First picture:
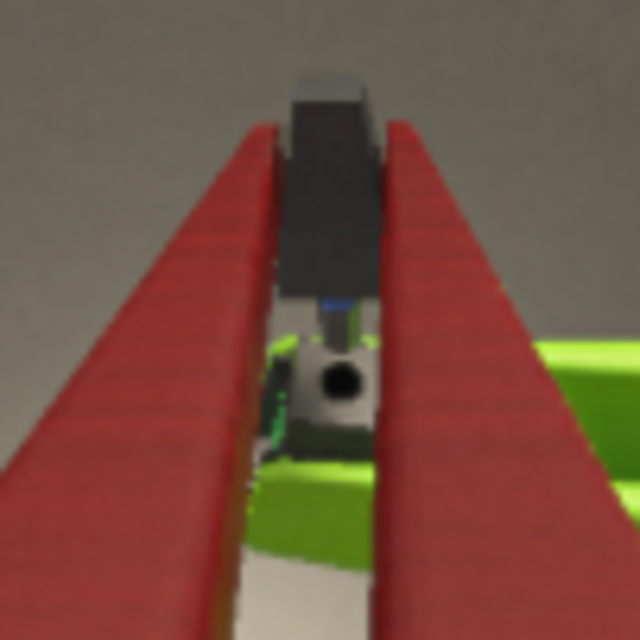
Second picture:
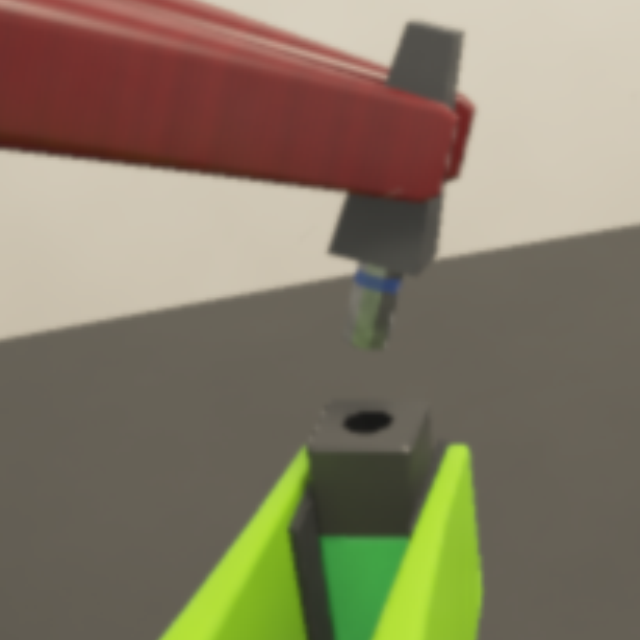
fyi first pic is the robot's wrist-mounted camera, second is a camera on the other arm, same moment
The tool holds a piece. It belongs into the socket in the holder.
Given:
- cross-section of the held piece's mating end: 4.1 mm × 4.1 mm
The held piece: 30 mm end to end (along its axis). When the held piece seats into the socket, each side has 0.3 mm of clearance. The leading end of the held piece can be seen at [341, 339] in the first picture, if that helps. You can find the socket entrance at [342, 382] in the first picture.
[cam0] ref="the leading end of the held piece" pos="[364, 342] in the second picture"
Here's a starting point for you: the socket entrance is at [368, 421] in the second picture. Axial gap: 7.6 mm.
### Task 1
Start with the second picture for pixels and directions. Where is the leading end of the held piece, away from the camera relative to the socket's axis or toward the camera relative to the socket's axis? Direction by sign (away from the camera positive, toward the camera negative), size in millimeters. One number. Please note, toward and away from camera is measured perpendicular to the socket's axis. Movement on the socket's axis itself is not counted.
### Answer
1
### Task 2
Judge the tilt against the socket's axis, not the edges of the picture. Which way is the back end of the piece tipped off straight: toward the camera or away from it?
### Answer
The back end is tipped away from the camera.
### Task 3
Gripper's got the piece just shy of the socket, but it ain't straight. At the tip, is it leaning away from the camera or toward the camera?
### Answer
Toward
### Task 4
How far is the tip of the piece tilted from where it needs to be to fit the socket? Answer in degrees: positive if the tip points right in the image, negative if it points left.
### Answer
-18°
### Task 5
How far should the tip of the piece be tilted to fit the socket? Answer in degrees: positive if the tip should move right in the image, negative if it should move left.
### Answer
+18°
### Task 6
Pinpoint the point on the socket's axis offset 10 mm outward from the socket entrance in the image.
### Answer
[357, 324]
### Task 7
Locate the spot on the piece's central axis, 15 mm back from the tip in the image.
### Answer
[398, 187]
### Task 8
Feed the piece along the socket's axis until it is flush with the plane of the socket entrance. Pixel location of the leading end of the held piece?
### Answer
[372, 415]
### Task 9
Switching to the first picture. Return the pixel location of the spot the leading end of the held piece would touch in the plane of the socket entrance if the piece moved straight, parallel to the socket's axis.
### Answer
[330, 379]
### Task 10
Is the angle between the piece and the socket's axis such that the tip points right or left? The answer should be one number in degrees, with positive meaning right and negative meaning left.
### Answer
14
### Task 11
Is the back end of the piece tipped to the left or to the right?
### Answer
left
